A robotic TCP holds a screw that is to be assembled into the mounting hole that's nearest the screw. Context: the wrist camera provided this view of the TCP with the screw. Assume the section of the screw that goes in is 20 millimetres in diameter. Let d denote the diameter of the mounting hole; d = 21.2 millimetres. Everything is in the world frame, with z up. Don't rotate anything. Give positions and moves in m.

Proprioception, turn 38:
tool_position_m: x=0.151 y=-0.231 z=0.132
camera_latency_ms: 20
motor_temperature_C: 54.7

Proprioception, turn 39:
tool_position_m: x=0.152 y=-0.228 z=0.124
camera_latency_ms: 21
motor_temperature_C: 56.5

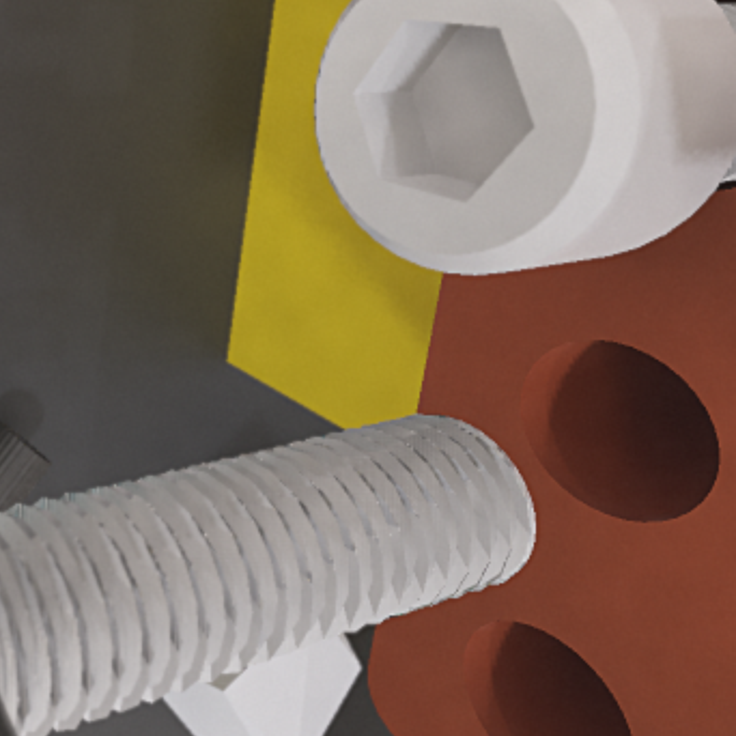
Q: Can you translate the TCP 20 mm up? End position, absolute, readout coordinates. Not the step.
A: x=0.152 y=-0.228 z=0.144
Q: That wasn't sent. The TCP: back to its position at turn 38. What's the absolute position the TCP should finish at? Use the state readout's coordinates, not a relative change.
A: x=0.151 y=-0.231 z=0.132
